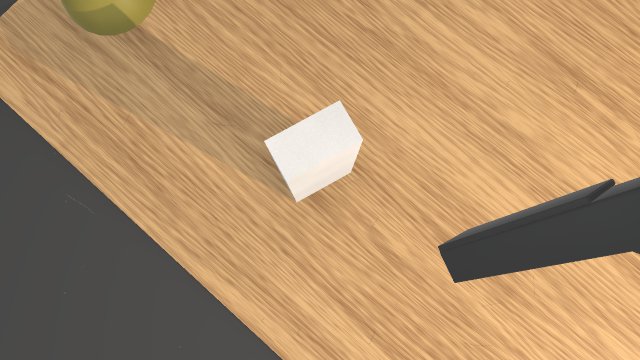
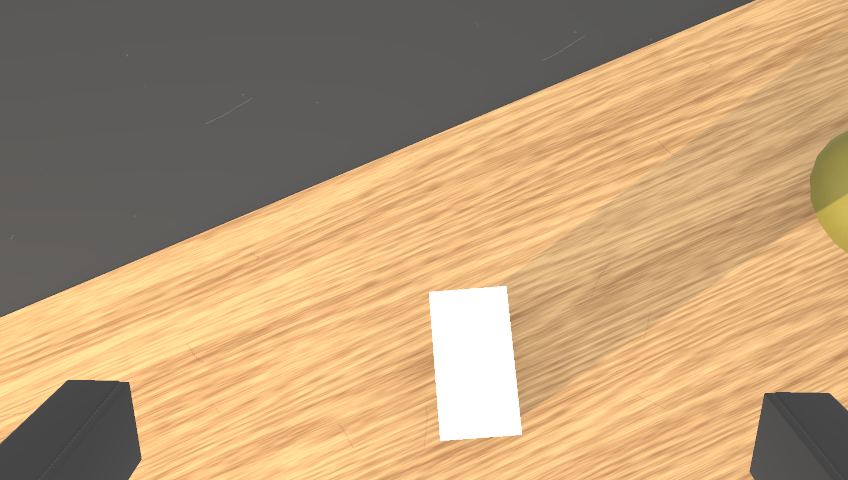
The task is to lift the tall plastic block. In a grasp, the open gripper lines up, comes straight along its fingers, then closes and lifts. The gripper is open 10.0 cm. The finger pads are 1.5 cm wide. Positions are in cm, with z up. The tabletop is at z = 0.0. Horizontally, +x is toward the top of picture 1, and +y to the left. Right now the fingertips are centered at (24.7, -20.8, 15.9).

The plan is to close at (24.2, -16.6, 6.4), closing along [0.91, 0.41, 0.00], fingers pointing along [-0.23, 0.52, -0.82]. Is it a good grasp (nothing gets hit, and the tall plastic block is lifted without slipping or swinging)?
Yes
